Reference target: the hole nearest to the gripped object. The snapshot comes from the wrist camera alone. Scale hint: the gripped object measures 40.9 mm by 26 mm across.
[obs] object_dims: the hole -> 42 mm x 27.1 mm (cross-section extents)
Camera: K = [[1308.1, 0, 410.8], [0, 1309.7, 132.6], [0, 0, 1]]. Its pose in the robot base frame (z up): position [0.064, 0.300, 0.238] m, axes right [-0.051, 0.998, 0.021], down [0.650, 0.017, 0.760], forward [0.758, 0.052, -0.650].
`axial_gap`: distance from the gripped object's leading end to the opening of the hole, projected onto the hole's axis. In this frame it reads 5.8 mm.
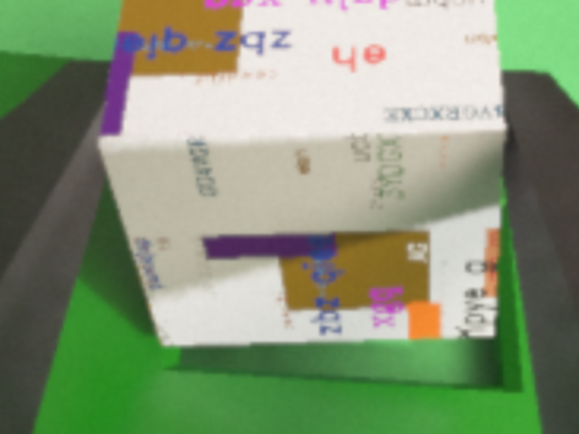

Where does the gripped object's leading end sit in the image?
(329, 254)
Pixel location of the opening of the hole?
(347, 279)
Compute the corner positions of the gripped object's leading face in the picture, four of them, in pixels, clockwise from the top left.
(181, 179), (481, 171), (493, 336), (162, 345)
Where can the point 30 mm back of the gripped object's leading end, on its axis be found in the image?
(311, 100)
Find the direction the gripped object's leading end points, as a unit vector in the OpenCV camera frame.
[0.02, 0.65, 0.76]
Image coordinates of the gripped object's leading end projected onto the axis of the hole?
(352, 254)
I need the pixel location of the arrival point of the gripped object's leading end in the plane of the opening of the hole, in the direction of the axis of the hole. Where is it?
(324, 279)
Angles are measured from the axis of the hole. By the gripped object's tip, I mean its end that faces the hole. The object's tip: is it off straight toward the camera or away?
Away, by 2°.
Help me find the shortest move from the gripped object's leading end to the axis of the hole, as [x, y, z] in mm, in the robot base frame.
[0.3, 3.0, -0.2]
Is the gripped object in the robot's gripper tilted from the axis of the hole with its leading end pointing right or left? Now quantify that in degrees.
right, 10°
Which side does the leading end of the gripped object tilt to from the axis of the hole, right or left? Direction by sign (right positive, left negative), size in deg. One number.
10
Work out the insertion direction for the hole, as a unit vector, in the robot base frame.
[0.99, -0.11, 0.00]
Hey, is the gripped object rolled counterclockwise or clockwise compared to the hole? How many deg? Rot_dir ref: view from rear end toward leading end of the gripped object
0°
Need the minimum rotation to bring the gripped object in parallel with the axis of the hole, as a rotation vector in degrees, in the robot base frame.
[0, 0, -10]
